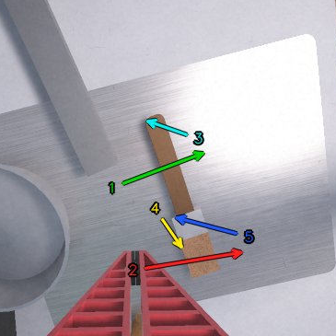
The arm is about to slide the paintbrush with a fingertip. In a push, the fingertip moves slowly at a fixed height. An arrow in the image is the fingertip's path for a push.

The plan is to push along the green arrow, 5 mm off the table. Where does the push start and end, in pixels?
From (123, 183) to (202, 153)

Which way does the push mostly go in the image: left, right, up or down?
right

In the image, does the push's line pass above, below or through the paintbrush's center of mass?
Above it

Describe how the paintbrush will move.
It slides, and turns clockwise by about 30° (seen from above).
